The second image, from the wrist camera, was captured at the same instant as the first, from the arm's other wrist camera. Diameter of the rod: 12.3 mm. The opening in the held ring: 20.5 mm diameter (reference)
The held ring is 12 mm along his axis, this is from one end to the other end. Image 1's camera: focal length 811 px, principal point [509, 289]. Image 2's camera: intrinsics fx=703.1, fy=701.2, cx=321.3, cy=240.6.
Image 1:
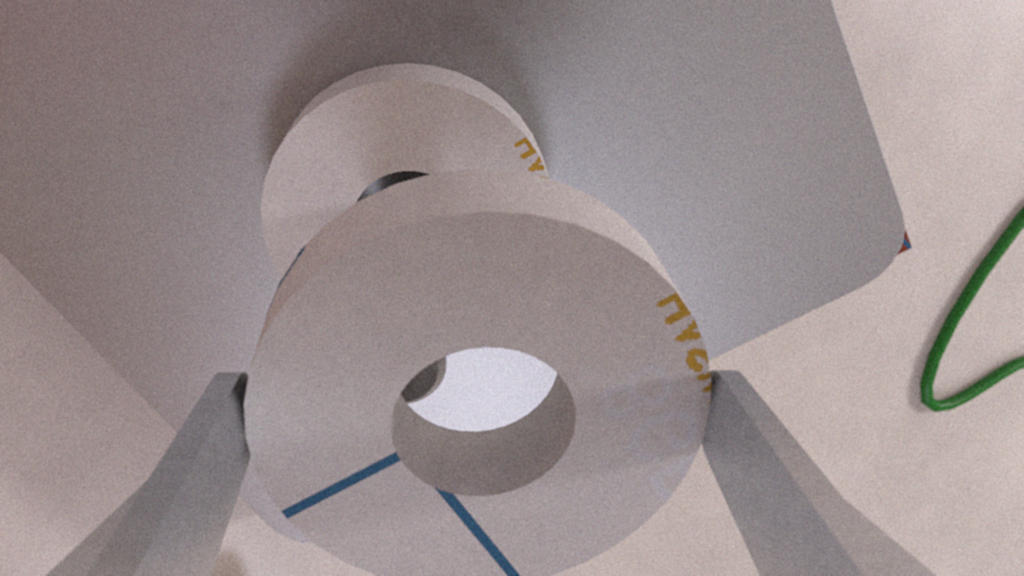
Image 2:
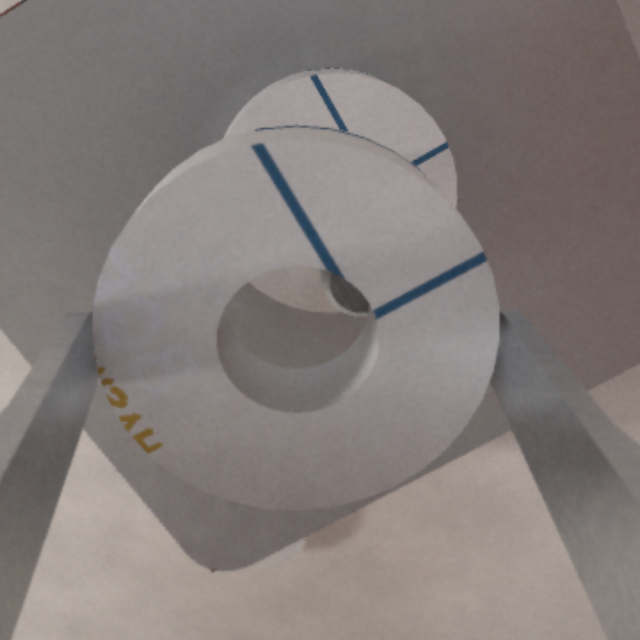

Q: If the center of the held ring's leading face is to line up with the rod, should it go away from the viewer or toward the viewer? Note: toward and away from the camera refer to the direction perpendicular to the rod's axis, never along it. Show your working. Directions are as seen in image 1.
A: Image 1: leading end at [476, 365], rod at [397, 369]
Image 2: leading end at [297, 304], rod at [364, 281]
Let g be the gap along the axis, d the offset away from image 1's camera, and s the offset to the right in image 1
s ≈ 9.8 mm
In image 1 it looks -1.3 mm out along the axis: 0.56 g + 0.83 d - 0.07 s = -1.3
In image 2 it looks -0.1 mm out along the axis: 0.4 g - 0.85 d - 0.34 s = -0.1
Solving: g = 2.7 mm, d = -2.5 mm
Answer: away

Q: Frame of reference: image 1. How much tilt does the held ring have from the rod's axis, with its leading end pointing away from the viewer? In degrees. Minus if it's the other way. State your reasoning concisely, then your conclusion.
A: If it were straight, the held ring would be seen about 34° from end-on
It's seen about 34° from end-on
Its back end leans 34 - 34 = 0°
Answer: 0

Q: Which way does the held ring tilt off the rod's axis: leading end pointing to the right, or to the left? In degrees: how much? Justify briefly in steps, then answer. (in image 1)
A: Leading end at [476, 365]
10 mm back along its center line: [483, 415]
If it were straight, that would be at [479, 414]
The difference has a component of 3.2 px to the right
At about 8.91 px/mm, that's 3.2 / 8.91 = 0.4 mm
Its back end leans asin(0.4 / 10) = 2° that way, so its leading end points to the left
Answer: left, 2 deg
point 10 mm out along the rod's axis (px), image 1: [393, 418]
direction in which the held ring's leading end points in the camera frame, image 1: [-0.11, -0.48, 0.87]
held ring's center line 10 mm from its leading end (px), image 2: [298, 335]
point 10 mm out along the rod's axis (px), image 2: [374, 309]
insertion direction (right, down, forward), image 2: [-0.08, -0.32, 0.94]
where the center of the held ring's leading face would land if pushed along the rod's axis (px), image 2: [296, 296]
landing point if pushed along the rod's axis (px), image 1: [476, 353]

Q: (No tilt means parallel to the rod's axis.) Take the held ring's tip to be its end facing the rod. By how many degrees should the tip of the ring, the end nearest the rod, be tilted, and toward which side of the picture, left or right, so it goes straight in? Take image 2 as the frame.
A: 2° to the left

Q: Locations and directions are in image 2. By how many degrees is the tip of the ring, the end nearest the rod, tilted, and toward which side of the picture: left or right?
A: 2° to the right
